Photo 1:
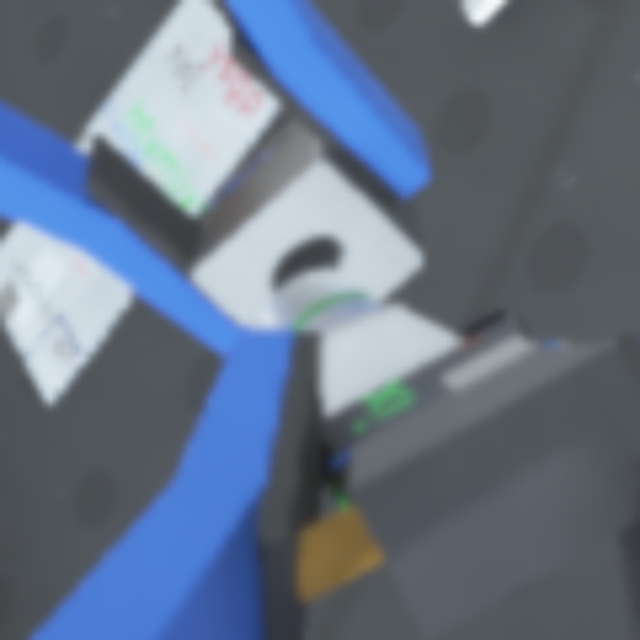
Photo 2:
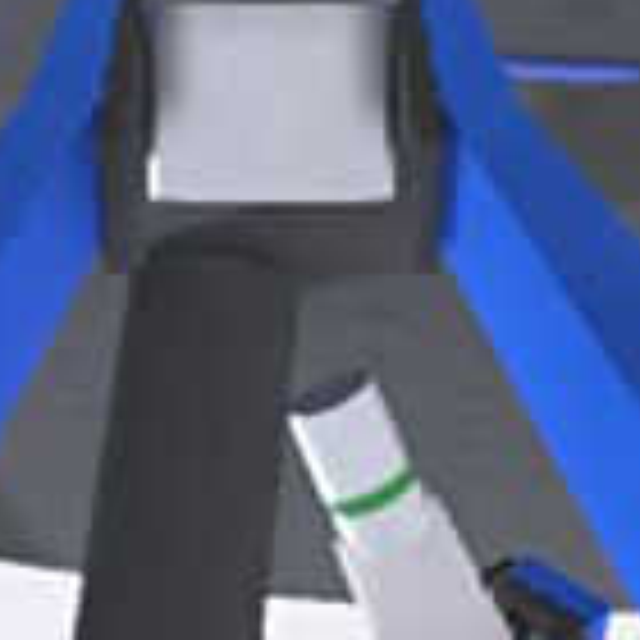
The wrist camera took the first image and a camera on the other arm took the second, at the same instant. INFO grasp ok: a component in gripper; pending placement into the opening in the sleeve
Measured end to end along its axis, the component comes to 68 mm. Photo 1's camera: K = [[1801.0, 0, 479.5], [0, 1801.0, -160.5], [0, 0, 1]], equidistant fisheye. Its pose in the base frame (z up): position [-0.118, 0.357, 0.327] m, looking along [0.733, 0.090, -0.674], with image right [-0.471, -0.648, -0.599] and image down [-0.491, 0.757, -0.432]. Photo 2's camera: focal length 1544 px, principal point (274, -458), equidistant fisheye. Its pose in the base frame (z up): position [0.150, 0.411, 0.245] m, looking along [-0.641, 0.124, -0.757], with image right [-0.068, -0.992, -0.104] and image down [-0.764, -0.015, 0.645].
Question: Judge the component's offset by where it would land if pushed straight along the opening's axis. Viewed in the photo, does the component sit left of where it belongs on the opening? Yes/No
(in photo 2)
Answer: No
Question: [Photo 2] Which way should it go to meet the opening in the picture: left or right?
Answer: Left
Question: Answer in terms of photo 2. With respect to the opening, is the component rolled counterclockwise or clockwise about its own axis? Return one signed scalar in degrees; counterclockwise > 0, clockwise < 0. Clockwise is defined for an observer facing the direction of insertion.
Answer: -19.5
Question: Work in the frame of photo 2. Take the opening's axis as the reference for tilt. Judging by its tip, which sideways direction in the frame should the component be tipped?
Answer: Right
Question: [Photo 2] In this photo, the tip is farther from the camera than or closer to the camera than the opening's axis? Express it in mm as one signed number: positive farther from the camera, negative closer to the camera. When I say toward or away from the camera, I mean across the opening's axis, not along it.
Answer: -5.1
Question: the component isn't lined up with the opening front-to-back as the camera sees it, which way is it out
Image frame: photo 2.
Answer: forward, toward the camera
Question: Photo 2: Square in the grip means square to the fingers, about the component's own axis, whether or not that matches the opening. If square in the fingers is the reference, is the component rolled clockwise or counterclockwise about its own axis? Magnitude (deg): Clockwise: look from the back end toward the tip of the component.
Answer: 25.7° counterclockwise
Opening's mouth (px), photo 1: (307, 268)
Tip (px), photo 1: (305, 299)
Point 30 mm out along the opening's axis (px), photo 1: (300, 384)
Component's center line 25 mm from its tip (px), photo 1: (365, 354)
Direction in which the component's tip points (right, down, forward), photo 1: [-0.30, 0.05, 0.95]
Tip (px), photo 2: (328, 394)
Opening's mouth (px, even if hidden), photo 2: (270, 152)
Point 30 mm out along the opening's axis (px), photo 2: (271, 396)
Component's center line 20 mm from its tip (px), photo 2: (388, 525)
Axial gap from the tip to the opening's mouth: 25.6 mm
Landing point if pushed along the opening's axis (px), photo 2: (333, 179)
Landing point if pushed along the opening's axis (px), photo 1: (311, 208)
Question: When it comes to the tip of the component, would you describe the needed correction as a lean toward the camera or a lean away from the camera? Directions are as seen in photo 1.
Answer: Toward
